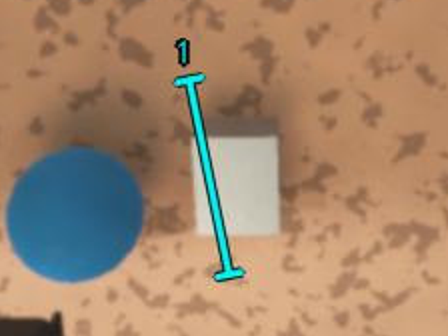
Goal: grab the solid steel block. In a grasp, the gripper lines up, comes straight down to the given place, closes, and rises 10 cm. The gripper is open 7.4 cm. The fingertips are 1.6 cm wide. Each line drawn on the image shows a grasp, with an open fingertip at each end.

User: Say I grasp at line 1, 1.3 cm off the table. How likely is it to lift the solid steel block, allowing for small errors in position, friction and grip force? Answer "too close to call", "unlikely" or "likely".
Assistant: likely
